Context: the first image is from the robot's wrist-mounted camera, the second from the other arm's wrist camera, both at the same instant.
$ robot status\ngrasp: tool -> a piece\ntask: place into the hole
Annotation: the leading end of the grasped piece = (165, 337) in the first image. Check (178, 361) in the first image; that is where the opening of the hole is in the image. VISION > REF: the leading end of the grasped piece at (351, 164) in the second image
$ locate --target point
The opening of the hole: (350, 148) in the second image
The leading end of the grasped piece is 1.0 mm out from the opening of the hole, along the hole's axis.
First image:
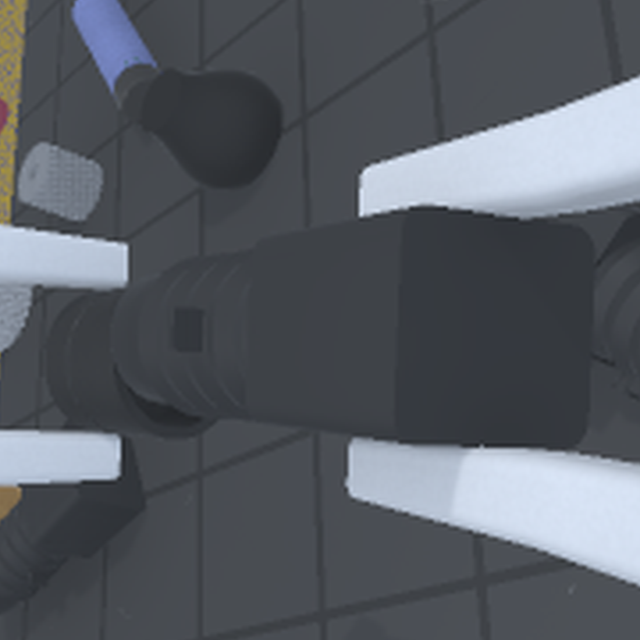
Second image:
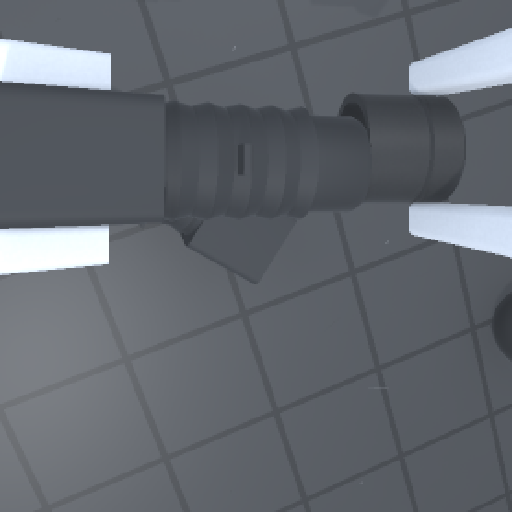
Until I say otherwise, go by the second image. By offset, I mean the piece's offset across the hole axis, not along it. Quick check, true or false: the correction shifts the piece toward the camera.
False

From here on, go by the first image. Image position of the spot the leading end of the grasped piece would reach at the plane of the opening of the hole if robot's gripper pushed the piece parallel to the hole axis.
(161, 337)

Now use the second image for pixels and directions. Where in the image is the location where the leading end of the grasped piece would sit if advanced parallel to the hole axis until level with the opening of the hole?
(355, 164)

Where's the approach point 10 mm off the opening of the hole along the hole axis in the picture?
(310, 147)

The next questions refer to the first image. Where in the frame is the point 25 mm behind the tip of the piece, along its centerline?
(250, 335)

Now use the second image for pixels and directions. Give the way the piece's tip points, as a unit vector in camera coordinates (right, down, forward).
[0.94, 0.01, 0.34]

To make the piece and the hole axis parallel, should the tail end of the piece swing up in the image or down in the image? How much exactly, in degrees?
1° down

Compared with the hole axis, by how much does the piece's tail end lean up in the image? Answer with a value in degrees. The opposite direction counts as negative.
1

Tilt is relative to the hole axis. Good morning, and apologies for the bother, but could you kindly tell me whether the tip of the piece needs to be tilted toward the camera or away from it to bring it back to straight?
Toward

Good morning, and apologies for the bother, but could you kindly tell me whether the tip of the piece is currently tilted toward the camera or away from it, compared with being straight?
Away

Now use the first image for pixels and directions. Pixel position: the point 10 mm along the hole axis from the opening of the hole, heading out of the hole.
(215, 361)
